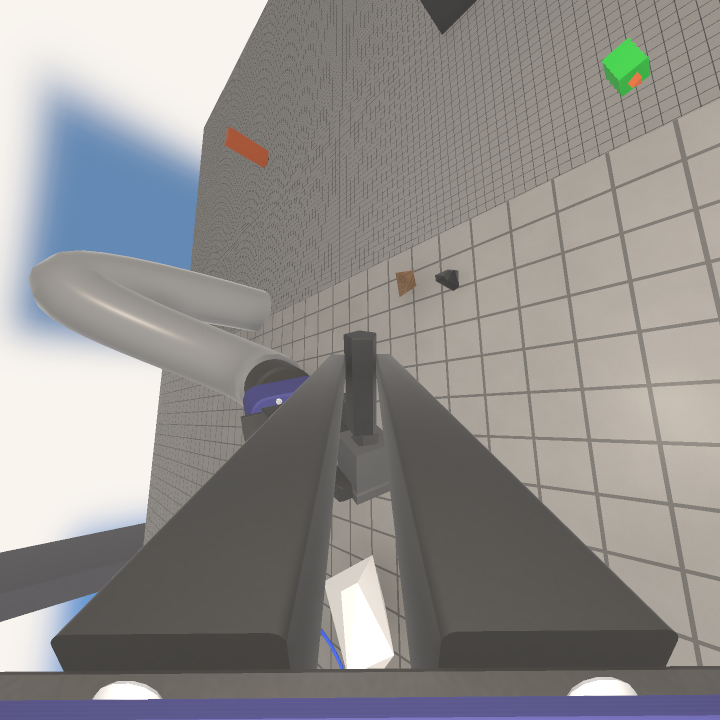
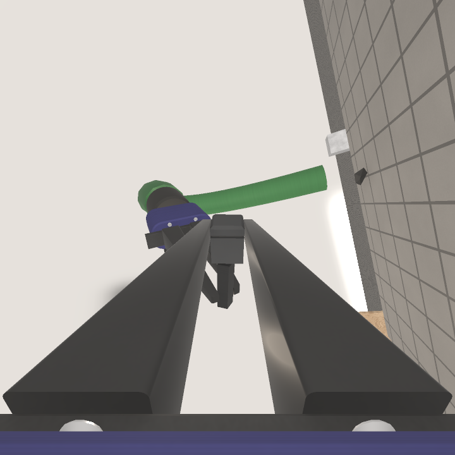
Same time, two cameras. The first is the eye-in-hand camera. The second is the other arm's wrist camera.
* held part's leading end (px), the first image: [362, 428]
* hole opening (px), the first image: [365, 438]
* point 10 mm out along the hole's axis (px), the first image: [365, 419]
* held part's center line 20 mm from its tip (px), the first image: [361, 391]
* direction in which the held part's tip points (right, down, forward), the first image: [0.02, 0.94, 0.35]
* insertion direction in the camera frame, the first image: [0.01, 0.95, 0.31]
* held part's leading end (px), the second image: [225, 260]
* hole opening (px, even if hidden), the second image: [227, 254]
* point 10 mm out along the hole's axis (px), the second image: [227, 265]
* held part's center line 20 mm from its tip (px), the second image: [224, 279]
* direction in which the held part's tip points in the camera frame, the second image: [0.02, -0.87, -0.50]
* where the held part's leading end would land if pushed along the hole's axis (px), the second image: [224, 254]
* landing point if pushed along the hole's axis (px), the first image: [362, 439]
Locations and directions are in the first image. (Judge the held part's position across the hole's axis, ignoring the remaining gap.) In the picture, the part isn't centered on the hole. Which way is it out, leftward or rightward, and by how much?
Leftward, 1.7 mm
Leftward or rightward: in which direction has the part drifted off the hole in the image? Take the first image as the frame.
Leftward
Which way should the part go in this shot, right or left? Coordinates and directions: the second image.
It should go right.
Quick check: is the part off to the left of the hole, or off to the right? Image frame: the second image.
It's off to the left.
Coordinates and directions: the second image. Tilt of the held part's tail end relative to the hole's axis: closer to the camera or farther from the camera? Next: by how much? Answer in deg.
2 degrees farther
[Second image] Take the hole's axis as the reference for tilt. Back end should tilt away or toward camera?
toward
